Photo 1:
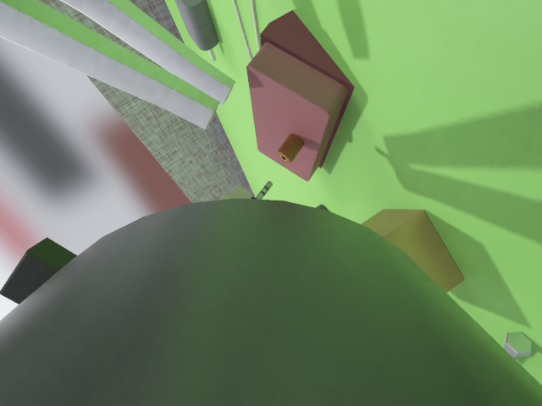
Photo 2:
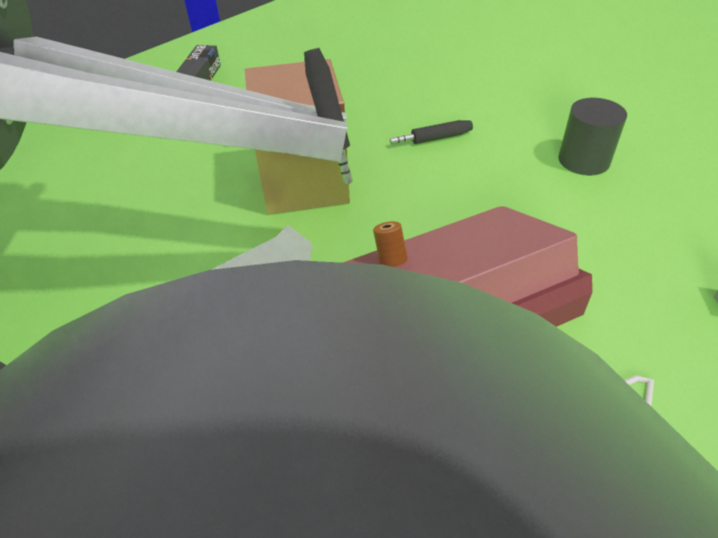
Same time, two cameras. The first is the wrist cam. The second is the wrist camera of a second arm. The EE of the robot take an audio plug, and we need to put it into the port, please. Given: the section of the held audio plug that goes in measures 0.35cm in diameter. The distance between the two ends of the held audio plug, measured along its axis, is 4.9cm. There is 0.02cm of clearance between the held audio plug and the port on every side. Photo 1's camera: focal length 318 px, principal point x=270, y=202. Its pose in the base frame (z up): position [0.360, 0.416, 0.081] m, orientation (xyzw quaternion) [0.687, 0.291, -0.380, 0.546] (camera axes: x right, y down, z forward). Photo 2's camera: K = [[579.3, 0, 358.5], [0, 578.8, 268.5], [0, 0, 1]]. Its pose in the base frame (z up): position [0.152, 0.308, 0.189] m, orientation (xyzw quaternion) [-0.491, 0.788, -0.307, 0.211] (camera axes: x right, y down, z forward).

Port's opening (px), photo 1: x=283, y=158
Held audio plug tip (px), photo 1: x=270, y=182
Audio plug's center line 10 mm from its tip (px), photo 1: x=260, y=195
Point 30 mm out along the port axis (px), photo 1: x=256, y=196
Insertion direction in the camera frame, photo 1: [0.56, -0.81, 0.19]
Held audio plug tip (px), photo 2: x=348, y=183
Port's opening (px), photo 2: x=386, y=226
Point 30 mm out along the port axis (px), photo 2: x=372, y=151
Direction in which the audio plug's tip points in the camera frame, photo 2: [0.25, 0.85, 0.46]
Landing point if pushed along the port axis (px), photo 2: x=359, y=231
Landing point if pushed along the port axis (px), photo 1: x=290, y=155
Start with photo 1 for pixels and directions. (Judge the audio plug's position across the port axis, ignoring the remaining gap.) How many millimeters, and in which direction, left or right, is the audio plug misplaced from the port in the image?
2 mm, right
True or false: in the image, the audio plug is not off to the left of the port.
True
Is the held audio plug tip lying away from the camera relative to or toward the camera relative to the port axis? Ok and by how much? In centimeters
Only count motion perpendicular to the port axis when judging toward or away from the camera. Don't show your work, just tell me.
Toward, 1.1 cm
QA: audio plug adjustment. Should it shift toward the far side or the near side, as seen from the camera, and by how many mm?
Far side, 11 mm
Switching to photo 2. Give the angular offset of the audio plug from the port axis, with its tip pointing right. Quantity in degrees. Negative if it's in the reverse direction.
3
